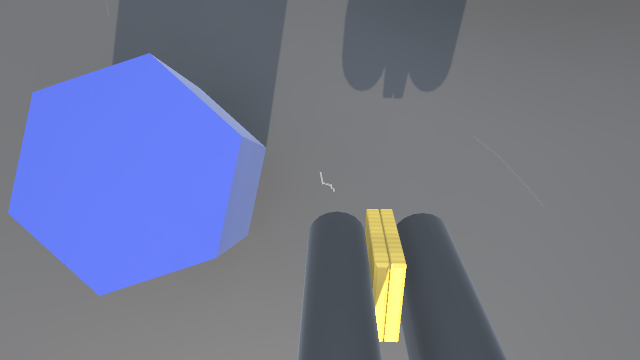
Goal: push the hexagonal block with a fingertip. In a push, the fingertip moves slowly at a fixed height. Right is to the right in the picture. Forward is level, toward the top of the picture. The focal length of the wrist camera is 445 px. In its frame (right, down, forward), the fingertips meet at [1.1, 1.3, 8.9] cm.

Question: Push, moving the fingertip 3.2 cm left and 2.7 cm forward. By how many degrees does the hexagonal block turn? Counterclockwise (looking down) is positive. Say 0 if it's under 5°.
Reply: 32
